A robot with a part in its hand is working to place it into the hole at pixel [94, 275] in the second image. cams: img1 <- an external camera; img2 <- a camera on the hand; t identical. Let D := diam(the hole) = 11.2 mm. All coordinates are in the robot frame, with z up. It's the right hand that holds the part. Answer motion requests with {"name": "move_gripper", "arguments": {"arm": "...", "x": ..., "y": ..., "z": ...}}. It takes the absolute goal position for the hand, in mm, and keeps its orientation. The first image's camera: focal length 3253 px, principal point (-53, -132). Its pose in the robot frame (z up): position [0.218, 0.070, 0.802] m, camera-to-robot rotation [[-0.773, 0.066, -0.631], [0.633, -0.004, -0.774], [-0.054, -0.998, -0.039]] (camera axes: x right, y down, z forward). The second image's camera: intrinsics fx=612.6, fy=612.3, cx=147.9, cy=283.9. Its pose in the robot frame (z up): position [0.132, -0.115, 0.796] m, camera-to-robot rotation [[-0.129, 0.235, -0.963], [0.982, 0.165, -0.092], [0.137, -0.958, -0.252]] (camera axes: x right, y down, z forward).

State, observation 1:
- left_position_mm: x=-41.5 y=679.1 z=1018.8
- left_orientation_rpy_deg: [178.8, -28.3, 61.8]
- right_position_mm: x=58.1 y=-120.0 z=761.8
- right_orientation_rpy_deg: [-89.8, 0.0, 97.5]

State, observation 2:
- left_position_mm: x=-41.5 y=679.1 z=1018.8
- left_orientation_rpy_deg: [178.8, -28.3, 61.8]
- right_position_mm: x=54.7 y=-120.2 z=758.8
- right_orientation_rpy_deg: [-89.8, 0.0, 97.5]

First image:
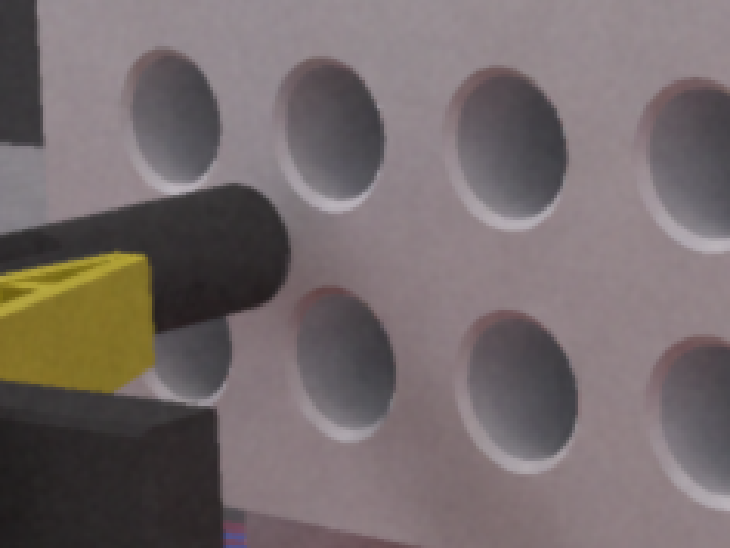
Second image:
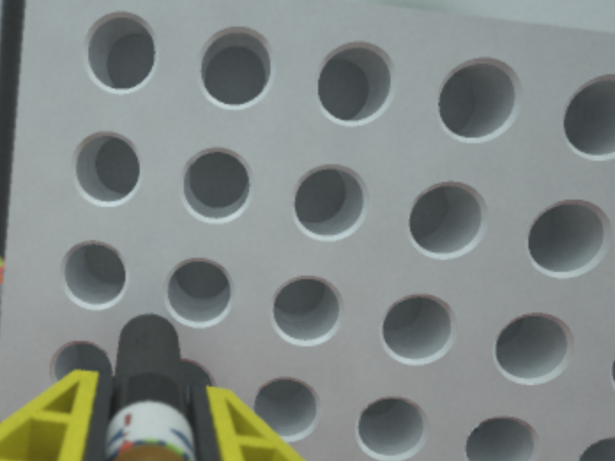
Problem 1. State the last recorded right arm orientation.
[-89.8, 0.0, 97.5]
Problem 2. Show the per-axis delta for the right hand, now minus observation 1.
x=-3.4 y=-0.2 z=-3.0
